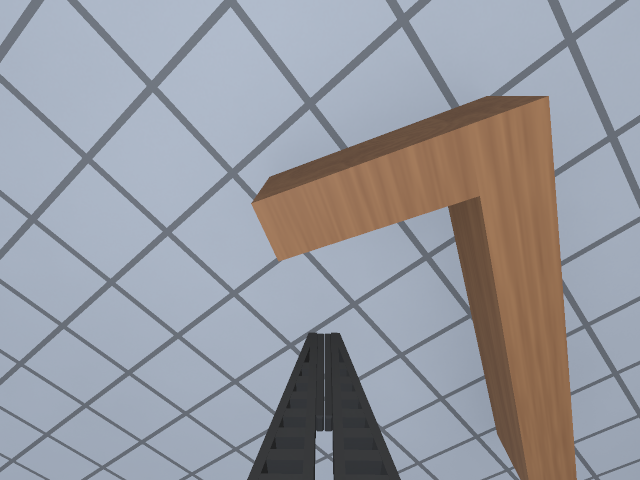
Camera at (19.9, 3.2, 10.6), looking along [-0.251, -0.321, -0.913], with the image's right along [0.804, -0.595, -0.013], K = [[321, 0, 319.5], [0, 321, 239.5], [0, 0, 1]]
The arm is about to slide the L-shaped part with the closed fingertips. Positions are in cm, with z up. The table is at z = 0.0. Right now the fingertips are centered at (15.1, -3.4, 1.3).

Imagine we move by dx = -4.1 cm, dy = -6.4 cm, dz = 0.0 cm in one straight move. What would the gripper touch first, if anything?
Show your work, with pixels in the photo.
Path of the gripper's tip: (324, 339) to (334, 469)
Height above the table: 1.3 cm to 1.3 cm
Nothing is in the way.
Answer: Nothing

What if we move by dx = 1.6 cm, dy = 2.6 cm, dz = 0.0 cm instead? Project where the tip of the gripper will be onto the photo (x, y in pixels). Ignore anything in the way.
(316, 265)

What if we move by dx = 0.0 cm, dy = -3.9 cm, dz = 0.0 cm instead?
(380, 401)
